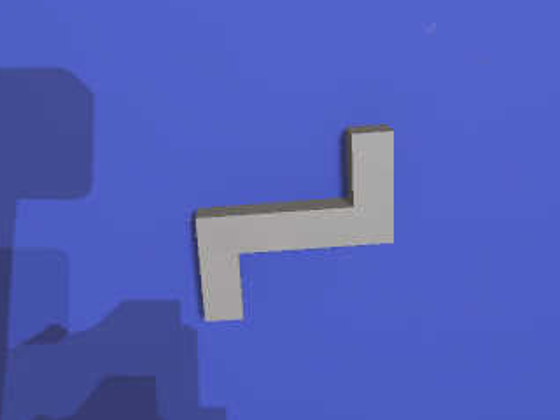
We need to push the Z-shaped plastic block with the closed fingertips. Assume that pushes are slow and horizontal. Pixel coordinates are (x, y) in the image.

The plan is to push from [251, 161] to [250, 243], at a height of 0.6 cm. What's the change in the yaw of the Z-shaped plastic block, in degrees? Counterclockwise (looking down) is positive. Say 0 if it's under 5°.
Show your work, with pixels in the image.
In the image, it goes mostly down.
The center of mass is at [293, 225].
The push's line passes left of the center of mass.
Pushing down, left of the center of mass, turns it counterclockwise.
Answer: 24
